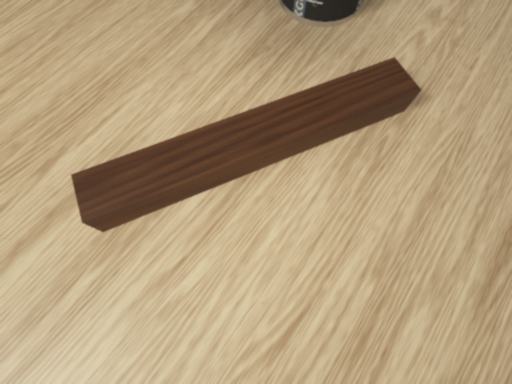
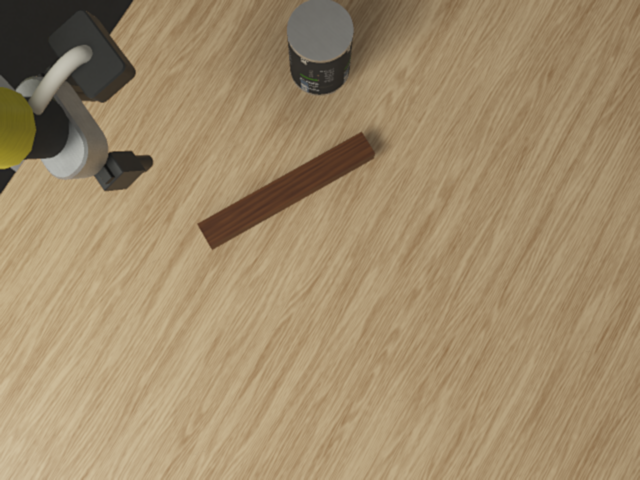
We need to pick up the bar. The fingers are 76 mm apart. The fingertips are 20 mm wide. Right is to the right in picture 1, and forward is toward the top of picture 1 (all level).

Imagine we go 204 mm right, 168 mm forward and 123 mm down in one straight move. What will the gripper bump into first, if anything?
The can
